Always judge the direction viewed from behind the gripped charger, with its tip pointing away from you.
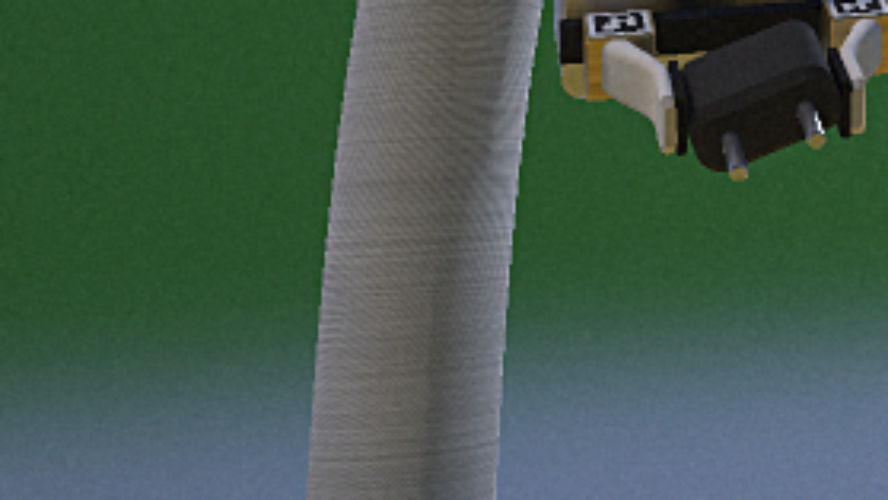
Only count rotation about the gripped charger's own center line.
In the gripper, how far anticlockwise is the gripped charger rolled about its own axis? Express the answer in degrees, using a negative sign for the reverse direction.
-19.9
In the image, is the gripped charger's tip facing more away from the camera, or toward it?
Toward
